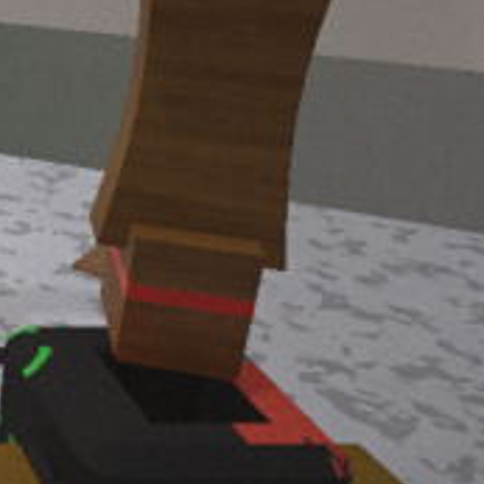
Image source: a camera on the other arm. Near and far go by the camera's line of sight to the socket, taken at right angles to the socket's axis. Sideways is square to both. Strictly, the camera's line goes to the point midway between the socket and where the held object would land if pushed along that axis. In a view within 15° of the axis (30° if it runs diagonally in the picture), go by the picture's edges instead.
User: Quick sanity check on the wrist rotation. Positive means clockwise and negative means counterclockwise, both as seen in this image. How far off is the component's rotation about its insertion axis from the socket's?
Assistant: 17°
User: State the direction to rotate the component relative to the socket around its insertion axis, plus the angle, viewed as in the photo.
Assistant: counterclockwise, 17°
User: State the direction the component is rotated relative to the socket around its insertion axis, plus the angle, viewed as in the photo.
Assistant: clockwise, 17°
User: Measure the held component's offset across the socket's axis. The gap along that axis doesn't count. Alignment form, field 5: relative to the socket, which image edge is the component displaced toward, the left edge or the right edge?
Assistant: Left edge
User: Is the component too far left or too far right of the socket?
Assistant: left
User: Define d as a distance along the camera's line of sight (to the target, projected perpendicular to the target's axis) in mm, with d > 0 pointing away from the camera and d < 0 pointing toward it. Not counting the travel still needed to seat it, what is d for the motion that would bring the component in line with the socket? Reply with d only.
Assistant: -4
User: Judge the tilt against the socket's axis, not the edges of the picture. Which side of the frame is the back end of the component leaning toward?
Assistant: Right
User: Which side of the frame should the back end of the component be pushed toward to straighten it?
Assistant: Left
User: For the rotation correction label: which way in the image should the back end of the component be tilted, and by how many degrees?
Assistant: Left, 2°
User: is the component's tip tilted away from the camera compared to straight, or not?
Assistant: yes
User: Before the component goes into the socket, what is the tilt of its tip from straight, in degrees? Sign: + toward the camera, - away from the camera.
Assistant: -3°
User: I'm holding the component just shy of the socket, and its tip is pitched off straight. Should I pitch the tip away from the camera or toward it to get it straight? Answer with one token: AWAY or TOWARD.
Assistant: TOWARD
